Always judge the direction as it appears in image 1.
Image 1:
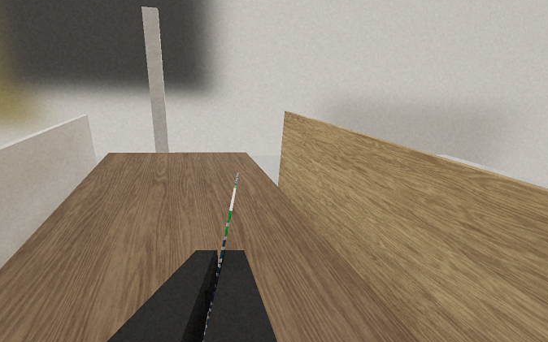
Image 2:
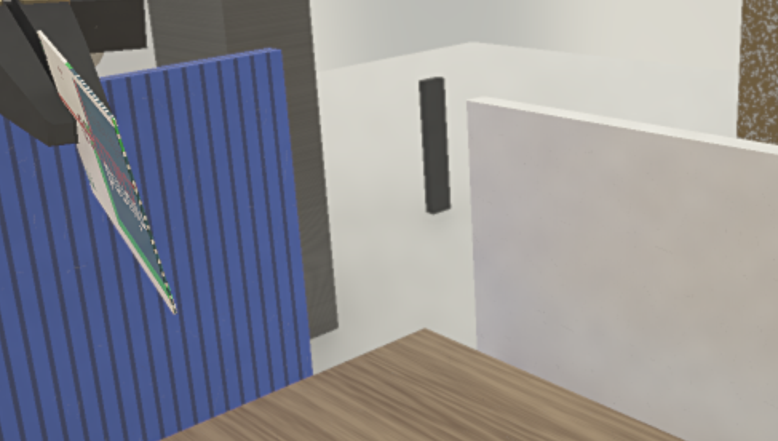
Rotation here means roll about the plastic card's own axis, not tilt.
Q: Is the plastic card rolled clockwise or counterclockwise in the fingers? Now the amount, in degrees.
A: 12.2° clockwise
